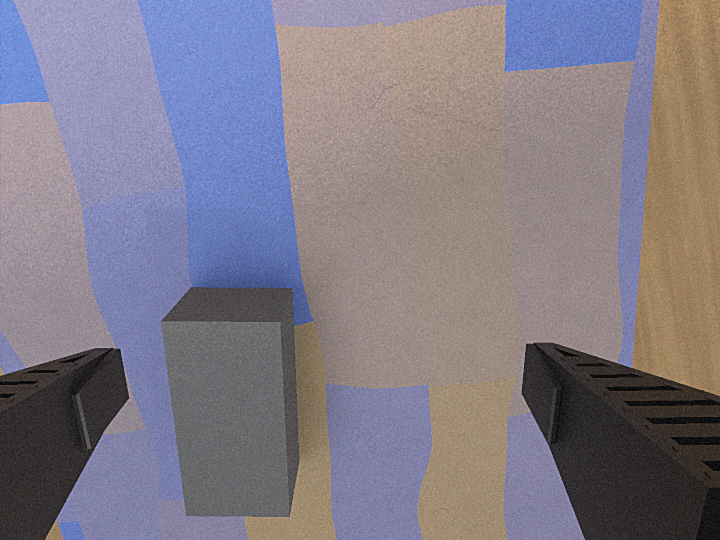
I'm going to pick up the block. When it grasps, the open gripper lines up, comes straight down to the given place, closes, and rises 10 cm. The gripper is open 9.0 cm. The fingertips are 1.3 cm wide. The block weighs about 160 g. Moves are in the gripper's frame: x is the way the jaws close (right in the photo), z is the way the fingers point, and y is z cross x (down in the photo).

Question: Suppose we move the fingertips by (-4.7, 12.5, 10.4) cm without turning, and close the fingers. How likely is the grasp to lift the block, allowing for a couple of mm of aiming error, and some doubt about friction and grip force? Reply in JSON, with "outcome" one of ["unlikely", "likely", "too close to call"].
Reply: {"outcome": "likely"}

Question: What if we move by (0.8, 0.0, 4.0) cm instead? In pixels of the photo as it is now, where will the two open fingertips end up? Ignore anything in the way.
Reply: (208, 304) and (510, 300)

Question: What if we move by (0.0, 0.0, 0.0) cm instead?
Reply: (125, 371) and (523, 366)
